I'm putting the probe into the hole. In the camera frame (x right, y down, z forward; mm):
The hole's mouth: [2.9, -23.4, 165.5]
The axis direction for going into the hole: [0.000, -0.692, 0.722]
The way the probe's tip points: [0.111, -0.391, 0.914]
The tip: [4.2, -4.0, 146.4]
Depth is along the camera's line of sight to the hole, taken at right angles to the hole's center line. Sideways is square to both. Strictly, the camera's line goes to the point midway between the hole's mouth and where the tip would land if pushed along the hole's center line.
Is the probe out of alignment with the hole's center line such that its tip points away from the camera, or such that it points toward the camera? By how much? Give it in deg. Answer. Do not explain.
21° away
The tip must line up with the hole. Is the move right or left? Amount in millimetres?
1 mm left
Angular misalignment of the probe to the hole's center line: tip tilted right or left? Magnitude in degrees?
6° right
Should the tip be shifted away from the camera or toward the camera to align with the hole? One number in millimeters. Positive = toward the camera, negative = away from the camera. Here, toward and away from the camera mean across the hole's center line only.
1
